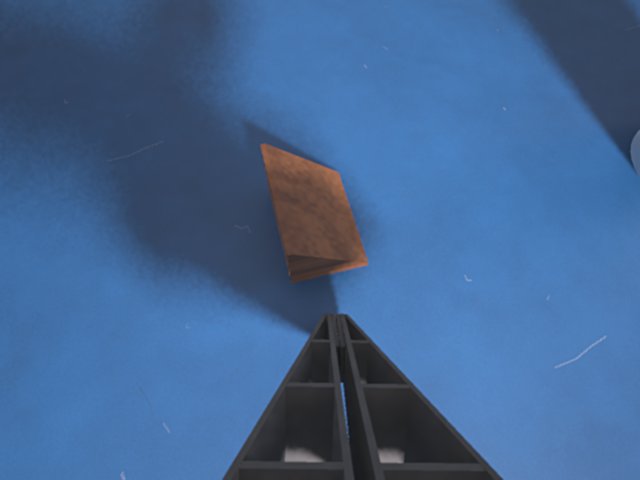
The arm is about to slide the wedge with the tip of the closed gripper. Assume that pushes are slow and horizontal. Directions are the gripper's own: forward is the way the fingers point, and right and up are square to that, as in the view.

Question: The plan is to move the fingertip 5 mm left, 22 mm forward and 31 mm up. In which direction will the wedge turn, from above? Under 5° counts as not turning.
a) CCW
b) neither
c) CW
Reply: a

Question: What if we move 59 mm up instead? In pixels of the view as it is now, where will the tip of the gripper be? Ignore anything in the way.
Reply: [340, 182]

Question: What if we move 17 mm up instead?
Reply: [336, 291]
